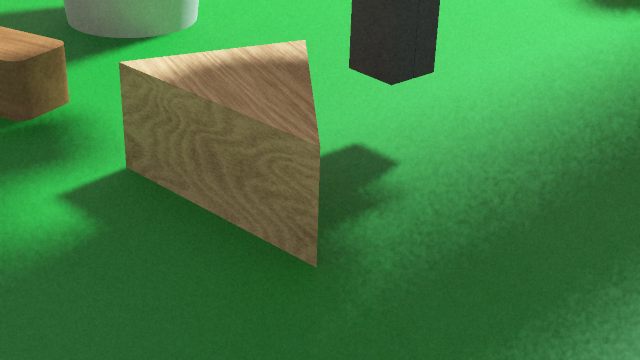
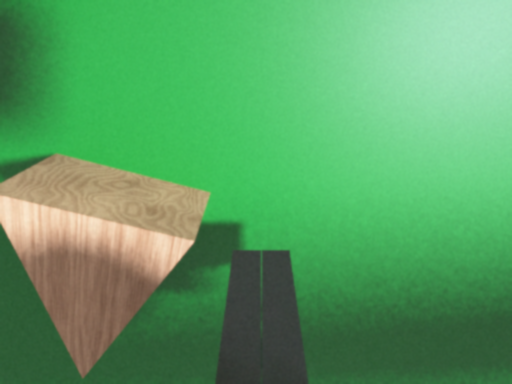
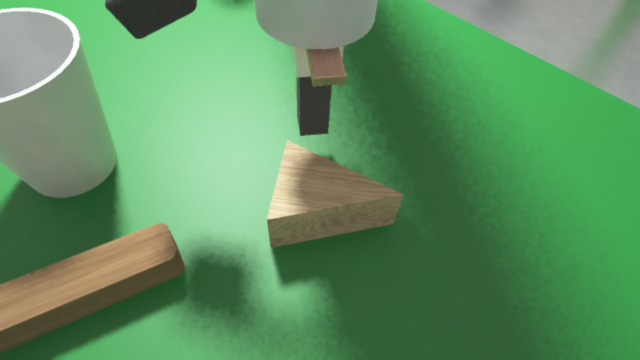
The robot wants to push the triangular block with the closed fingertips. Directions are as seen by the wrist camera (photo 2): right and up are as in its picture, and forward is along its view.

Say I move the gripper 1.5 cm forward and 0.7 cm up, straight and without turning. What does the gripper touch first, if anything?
Nothing

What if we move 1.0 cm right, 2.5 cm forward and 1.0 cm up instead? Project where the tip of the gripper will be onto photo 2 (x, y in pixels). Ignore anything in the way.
[281, 237]

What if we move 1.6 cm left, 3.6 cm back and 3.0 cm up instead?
[204, 195]
